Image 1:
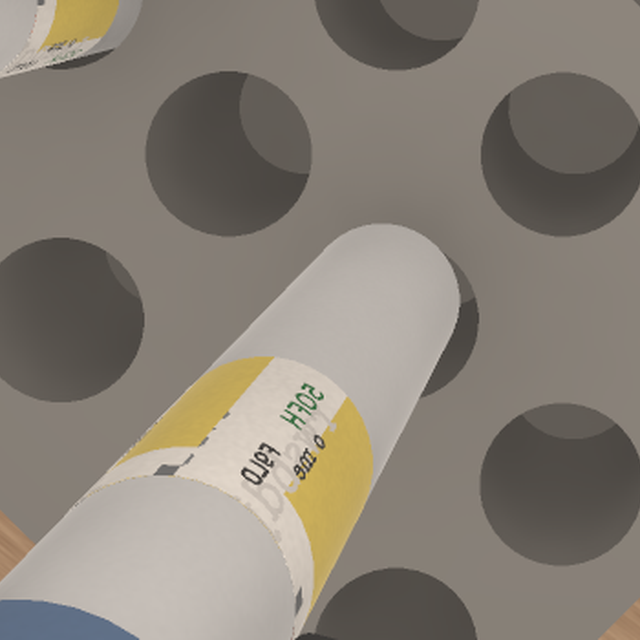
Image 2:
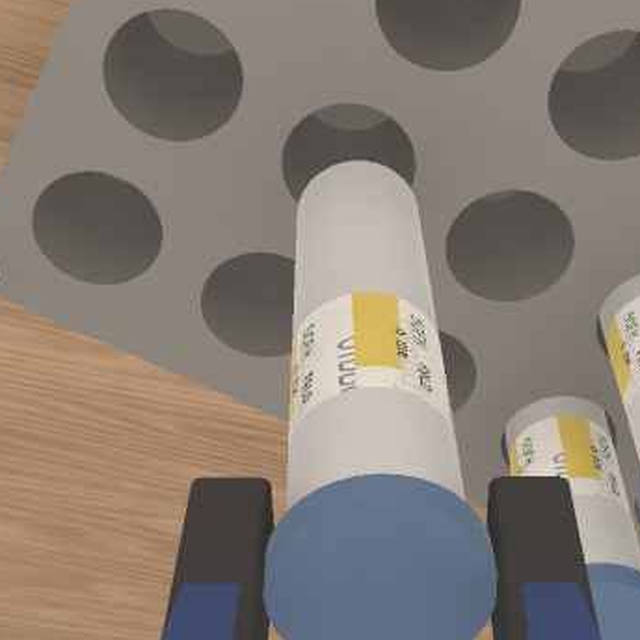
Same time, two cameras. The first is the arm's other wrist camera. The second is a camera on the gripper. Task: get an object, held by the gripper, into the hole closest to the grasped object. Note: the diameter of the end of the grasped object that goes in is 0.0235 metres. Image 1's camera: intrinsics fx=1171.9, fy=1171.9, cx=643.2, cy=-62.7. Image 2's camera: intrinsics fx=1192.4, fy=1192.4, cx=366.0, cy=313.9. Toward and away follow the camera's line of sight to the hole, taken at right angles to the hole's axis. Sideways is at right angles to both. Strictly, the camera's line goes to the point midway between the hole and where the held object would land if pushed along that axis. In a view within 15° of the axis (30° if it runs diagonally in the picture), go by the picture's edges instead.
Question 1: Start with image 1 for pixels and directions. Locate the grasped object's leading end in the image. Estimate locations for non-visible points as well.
(384, 297)
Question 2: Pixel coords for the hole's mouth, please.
(396, 320)
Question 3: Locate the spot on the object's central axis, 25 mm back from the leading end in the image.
(337, 363)
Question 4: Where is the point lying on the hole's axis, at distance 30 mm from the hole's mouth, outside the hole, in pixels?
(353, 395)
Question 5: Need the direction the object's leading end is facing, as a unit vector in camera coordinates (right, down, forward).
[0.03, -0.05, 1.00]
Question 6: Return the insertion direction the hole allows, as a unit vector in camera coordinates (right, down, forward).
[-0.02, -0.02, 1.00]
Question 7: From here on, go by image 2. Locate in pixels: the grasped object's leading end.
(357, 214)
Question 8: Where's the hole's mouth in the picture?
(348, 165)
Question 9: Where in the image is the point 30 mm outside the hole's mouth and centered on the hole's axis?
(345, 241)
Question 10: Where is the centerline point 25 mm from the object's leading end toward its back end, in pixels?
(361, 276)
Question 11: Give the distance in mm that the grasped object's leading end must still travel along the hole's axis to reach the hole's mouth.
8.5 mm
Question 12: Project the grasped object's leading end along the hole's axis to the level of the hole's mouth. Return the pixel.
(358, 194)
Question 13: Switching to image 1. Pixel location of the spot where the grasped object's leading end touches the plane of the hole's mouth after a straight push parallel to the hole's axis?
(395, 279)
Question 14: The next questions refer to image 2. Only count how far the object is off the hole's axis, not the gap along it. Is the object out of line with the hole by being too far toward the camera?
No
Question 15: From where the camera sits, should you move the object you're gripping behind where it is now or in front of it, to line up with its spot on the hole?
In front
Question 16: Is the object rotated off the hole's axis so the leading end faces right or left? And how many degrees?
2° left
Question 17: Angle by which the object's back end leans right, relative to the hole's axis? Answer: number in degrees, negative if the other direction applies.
+2
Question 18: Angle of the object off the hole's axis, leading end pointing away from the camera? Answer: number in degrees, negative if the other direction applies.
+3
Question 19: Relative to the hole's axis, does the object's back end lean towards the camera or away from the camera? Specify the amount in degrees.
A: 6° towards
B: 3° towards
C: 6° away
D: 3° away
B
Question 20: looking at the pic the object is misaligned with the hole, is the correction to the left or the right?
to the left
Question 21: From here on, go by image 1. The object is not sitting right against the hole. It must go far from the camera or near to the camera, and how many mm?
Far from the camera, by 5.6 mm.
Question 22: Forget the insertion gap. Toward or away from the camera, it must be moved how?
Away from the camera
